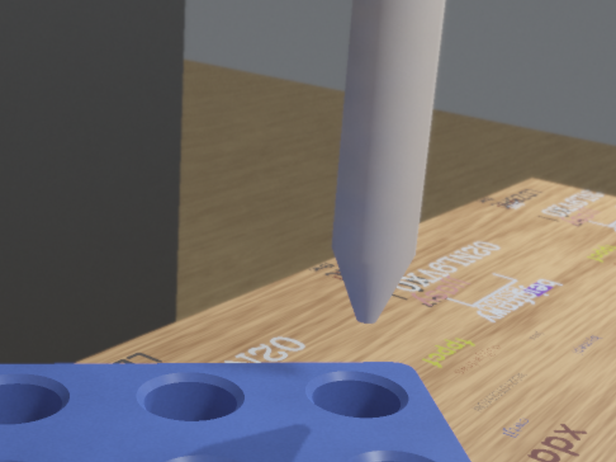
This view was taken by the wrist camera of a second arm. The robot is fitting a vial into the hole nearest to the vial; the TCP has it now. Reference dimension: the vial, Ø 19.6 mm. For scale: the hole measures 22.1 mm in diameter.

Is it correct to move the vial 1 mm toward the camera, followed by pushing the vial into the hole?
Not yet. That move goes the wrong way. Shift the vial 1 mm away from the camera. Then guide it straight in.
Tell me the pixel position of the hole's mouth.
[357, 393]
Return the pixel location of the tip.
[366, 319]
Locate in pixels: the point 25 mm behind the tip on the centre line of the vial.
[376, 219]
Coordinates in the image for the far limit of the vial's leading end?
[366, 316]
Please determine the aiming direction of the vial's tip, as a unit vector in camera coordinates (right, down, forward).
[-0.08, 0.93, 0.37]
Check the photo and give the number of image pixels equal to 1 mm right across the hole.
4.0
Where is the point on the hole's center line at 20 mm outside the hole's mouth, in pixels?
[364, 318]
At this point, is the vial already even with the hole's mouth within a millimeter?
No
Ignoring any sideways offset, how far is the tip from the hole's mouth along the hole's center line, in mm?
20 mm
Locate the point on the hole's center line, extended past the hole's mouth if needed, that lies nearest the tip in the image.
[364, 318]
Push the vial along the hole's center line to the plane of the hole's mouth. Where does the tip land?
[358, 395]
